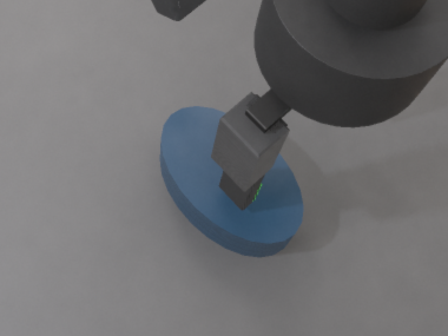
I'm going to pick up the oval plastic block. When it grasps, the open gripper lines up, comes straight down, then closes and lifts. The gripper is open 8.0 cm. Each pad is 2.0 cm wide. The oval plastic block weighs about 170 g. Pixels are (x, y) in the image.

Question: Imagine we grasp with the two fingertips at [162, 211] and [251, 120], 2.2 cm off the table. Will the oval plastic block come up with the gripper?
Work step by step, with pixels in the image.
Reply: Way in: clear.
The fingers overlap it by 1.7 cm from their tips.
Width at the pads: 5.8 cm
Once gripped, the pads press on it about 5° from head-on.
Weight: about 170 g
Center of mass: [228, 182], 1.6 cm horizontally from the middle of where it's gripped
The pads can hold that.
Answer: Yes
